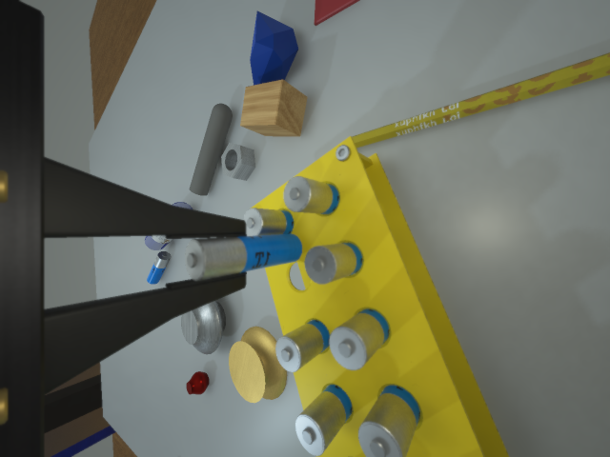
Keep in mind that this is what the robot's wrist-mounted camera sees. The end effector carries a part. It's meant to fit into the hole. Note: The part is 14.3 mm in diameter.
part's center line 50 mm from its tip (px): (193, 260)
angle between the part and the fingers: 1.0°
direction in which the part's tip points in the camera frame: [0.62, -0.02, 0.79]
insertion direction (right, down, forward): [0.62, 0.00, 0.79]
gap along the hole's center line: 3.2 mm
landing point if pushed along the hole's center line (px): (295, 247)
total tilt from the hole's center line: 0.7°
